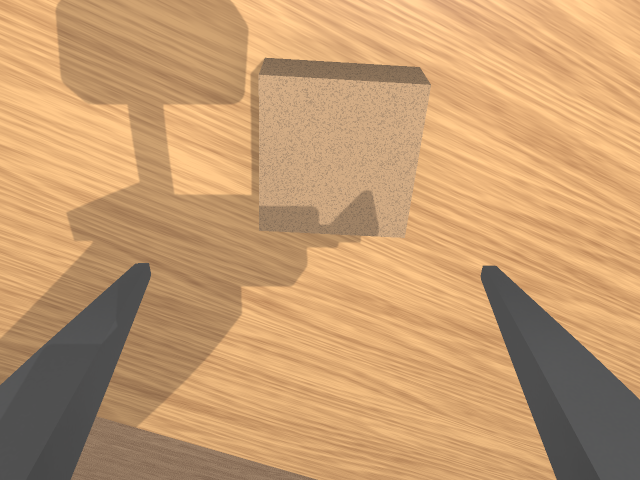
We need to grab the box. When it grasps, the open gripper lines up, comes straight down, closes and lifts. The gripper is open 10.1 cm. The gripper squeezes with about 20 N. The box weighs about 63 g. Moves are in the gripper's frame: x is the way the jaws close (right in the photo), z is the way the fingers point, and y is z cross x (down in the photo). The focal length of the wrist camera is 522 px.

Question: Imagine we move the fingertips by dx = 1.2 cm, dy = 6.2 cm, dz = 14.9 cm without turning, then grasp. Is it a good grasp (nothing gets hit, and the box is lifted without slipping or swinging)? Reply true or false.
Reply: true

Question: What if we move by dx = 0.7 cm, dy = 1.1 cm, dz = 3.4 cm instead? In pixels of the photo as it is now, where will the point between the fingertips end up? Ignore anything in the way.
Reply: (335, 242)

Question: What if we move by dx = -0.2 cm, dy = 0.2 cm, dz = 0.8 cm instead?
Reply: (309, 260)
